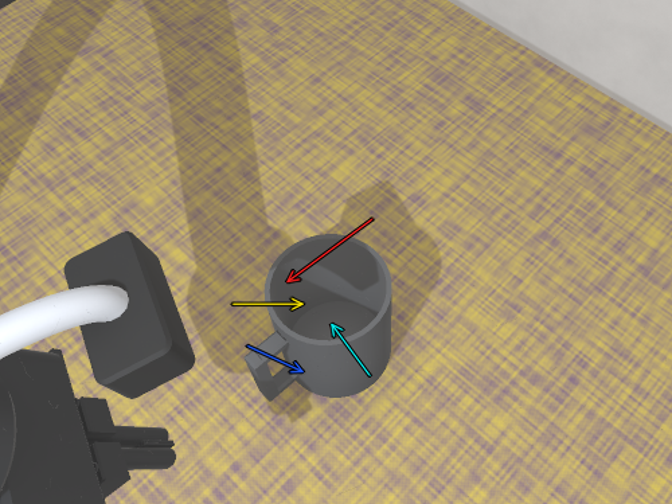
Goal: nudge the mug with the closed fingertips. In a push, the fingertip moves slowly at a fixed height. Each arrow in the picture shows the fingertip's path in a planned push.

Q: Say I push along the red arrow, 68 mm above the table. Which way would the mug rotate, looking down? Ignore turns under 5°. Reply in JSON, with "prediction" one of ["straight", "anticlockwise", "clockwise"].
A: {"prediction": "anticlockwise"}
